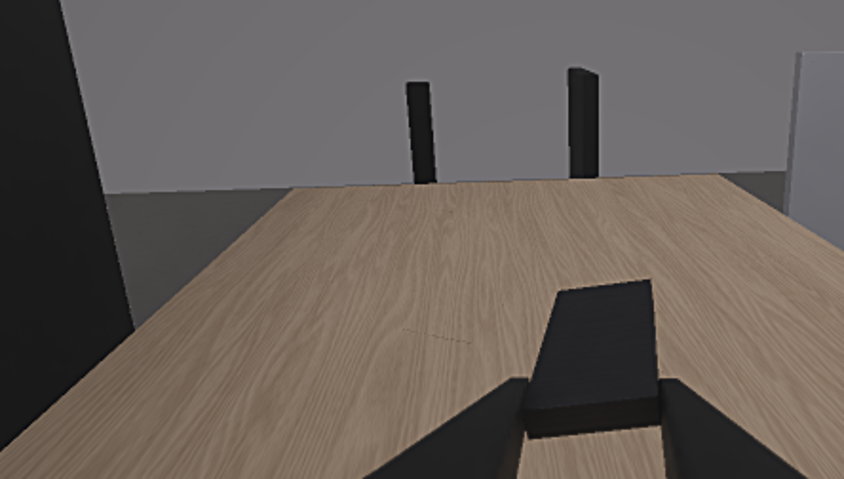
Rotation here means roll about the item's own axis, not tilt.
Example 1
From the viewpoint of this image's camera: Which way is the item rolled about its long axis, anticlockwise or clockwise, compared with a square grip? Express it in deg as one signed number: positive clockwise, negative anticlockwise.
-8
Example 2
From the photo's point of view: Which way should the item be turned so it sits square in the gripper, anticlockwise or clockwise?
Clockwise
